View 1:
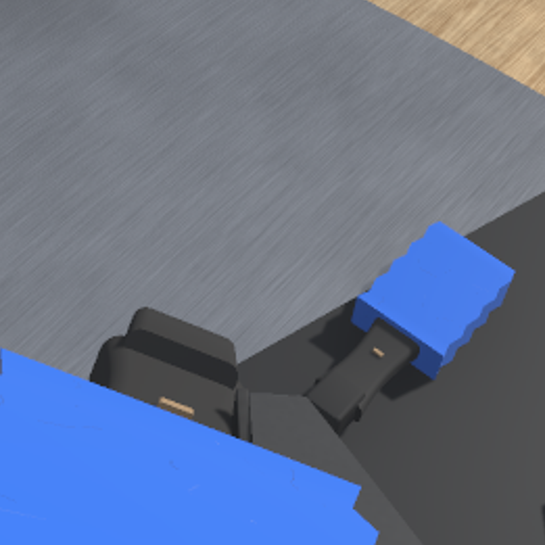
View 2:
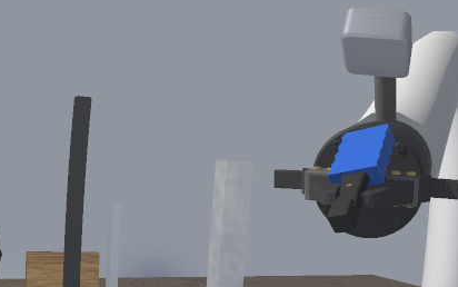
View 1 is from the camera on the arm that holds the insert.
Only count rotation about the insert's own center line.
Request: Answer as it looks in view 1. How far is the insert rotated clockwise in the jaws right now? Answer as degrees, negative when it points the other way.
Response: 19
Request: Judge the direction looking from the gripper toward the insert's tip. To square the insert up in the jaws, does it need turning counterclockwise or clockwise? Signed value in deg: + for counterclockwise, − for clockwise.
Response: 19
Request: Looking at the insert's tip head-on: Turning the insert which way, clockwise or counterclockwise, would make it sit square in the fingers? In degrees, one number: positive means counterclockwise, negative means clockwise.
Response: -19
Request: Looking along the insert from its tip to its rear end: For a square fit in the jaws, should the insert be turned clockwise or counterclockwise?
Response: Clockwise
